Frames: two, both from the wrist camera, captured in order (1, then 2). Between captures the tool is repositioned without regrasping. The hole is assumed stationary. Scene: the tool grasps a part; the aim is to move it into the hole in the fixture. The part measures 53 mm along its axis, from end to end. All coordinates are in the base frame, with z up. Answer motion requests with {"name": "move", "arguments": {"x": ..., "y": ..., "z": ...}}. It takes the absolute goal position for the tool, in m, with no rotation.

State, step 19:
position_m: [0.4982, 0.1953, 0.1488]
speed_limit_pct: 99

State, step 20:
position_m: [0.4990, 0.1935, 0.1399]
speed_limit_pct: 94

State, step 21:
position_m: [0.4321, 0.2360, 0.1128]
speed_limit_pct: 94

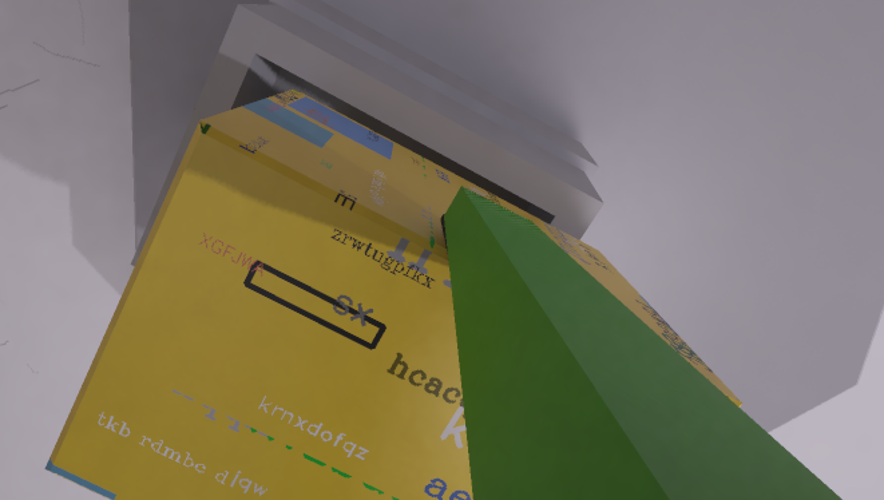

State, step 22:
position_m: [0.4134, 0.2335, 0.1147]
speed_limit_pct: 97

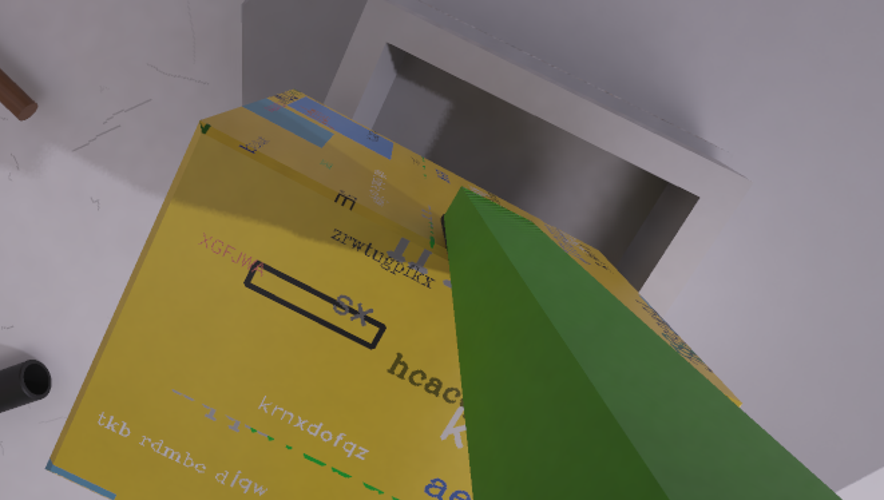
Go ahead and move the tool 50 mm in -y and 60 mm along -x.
{"name": "move", "arguments": {"x": 0.3534, "y": 0.1835, "z": 0.1147}}
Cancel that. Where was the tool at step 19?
[0.4982, 0.1953, 0.1488]
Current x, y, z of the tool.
[0.4134, 0.2335, 0.1147]
